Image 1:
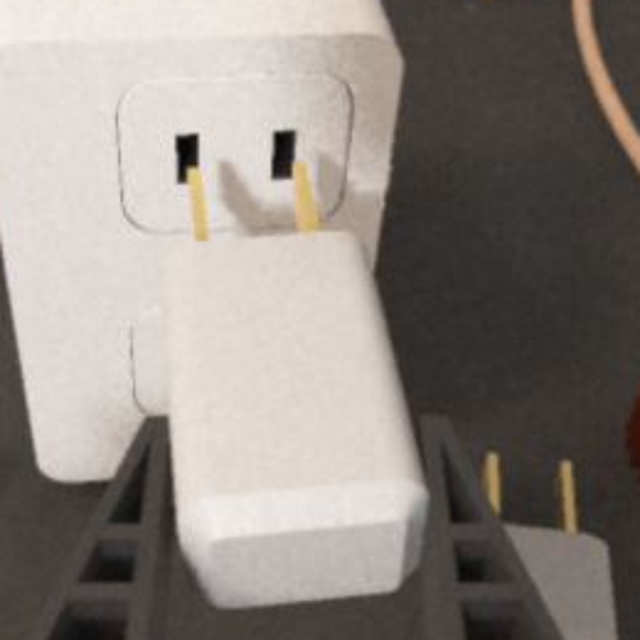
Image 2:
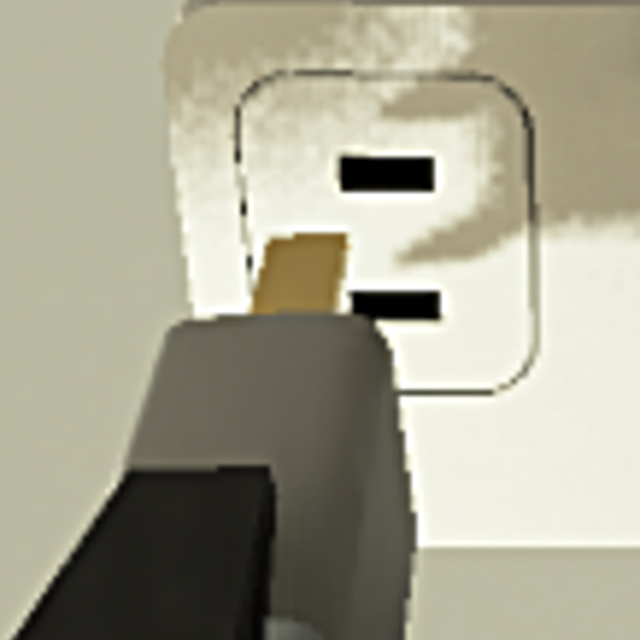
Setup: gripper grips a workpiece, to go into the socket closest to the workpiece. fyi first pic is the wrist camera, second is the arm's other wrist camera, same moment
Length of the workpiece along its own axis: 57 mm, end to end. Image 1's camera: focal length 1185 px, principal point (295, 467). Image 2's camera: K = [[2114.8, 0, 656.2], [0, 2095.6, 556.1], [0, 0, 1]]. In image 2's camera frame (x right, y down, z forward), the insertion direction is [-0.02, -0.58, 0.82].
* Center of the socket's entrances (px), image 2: (391, 241)
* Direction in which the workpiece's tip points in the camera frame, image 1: [-0.12, -0.77, 0.63]
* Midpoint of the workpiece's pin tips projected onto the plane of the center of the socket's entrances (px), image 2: (336, 243)
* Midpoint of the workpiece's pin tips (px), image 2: (321, 309)
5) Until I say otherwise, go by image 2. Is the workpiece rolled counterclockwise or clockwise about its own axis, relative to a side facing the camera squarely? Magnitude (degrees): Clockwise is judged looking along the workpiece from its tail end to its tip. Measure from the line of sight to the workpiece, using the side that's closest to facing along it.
Counterclockwise, 18.4°
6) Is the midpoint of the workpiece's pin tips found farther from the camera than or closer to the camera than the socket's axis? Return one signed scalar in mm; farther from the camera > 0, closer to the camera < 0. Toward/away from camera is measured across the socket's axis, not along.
+1.3
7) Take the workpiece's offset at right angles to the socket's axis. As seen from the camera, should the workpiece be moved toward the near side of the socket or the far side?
near
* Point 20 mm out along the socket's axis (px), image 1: (255, 256)
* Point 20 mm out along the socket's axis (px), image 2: (369, 358)
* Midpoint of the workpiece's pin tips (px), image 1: (246, 183)
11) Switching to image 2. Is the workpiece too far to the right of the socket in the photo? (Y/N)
N
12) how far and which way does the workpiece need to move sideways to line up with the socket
4.4 mm right
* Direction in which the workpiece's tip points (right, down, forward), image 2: [-0.02, -0.60, 0.80]
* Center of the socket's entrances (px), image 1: (235, 157)
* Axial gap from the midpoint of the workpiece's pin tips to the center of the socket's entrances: 11.7 mm
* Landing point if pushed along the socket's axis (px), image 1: (235, 127)
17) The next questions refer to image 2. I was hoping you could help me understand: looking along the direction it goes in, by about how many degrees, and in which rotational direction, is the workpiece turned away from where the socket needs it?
3.4° counterclockwise
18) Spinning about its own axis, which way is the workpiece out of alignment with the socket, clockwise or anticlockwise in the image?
It's out anticlockwise.
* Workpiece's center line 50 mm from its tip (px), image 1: (297, 503)
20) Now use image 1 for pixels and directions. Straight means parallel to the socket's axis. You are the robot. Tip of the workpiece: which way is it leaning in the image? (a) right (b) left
a
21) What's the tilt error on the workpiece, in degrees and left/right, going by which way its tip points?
1.7° right
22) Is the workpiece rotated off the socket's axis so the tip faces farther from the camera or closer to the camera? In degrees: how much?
Farther, 0.5°
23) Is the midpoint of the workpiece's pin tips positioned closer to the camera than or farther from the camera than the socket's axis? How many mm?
Closer, 4.5 mm
